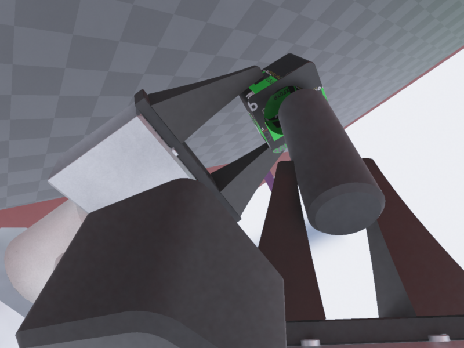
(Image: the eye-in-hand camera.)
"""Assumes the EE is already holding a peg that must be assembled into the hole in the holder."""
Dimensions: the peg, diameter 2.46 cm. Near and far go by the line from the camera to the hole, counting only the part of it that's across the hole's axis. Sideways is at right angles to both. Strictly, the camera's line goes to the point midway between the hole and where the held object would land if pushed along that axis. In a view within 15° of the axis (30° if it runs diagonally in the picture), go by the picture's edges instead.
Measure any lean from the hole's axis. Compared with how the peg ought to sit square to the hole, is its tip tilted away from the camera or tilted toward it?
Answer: Away from the camera

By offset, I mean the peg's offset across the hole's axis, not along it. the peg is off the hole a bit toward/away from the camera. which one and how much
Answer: away, 2.9 mm

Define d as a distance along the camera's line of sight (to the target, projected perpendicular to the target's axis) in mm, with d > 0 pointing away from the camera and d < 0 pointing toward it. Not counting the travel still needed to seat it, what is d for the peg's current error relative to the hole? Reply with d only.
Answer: 2.9

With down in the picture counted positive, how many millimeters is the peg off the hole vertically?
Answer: -4.8 mm

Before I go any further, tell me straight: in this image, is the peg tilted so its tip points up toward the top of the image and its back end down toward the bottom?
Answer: Yes
